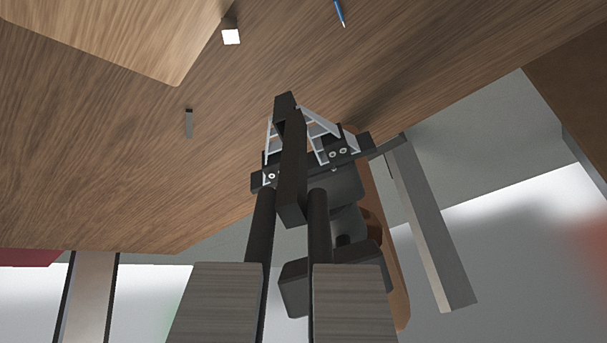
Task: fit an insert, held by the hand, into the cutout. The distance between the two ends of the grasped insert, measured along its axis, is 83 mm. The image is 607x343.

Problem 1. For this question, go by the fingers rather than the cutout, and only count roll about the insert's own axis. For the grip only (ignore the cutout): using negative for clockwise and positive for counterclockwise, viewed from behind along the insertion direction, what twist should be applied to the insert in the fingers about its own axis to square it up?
-21°
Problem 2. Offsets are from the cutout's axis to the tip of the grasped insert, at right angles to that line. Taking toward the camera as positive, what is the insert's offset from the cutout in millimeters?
7.2 mm
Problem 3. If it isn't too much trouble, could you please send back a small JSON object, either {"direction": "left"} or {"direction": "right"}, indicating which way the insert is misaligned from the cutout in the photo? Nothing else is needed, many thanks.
{"direction": "right"}
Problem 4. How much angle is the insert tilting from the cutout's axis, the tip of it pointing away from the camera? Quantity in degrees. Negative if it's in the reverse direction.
-1
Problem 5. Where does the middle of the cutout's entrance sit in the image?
[286, 129]
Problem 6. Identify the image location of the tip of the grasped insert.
[296, 118]
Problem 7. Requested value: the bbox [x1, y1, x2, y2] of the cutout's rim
[275, 117, 297, 140]
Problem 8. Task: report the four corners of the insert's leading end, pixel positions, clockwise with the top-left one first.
[286, 112], [300, 107], [306, 125], [293, 129]
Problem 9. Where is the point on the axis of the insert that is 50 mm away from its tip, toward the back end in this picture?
[294, 165]
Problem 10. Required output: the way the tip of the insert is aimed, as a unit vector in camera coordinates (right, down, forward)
[0.01, -0.59, 0.81]
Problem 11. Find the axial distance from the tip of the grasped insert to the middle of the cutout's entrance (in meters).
0.0004 m
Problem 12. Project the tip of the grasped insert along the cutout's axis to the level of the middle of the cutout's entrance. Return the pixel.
[296, 118]
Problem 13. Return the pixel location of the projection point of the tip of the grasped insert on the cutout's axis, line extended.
[286, 129]
